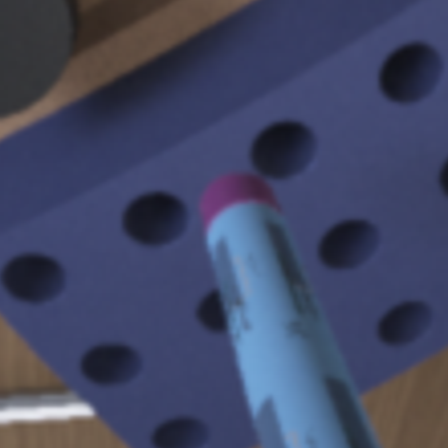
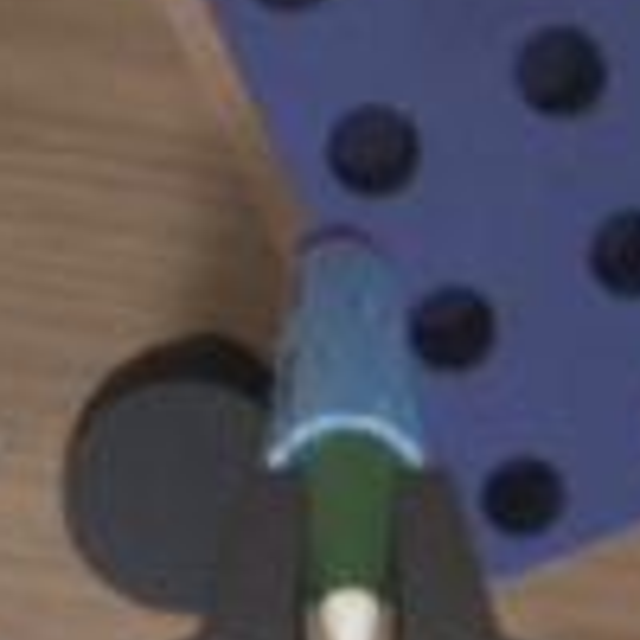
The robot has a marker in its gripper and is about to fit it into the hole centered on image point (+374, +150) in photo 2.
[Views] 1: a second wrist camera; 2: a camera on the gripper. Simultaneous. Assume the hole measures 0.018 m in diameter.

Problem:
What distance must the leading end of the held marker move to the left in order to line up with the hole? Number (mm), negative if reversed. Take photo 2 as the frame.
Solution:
-8

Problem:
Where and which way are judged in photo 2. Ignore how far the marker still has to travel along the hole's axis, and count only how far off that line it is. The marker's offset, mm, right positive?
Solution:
-8 mm

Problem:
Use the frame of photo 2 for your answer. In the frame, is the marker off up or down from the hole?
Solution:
down

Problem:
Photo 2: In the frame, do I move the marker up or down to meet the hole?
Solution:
up

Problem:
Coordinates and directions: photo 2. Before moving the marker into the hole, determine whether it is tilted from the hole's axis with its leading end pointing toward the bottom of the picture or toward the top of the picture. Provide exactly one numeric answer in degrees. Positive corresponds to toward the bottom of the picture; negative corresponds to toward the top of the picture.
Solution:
0

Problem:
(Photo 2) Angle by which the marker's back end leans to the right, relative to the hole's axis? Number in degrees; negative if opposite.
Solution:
-1

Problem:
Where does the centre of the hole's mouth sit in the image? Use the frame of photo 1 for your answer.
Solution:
(285, 151)

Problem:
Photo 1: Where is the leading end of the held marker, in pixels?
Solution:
(237, 201)

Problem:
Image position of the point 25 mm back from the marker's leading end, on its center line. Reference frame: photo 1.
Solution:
(256, 260)

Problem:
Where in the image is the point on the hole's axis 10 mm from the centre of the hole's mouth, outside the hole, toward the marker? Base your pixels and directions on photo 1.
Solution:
(292, 169)

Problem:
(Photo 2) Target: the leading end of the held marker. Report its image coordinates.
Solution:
(338, 271)

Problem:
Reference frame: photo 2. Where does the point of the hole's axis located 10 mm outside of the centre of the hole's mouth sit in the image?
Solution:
(377, 156)

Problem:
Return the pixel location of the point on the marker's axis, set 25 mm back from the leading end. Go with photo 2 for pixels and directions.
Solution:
(339, 304)

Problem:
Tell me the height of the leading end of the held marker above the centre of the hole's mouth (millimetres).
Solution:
33

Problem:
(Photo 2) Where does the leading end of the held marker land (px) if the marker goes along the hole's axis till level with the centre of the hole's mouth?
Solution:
(334, 236)

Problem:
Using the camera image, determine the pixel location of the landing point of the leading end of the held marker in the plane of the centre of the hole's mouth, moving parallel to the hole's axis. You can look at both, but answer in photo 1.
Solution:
(217, 136)

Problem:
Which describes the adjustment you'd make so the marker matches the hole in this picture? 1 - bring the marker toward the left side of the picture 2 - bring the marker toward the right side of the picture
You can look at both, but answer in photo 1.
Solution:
2
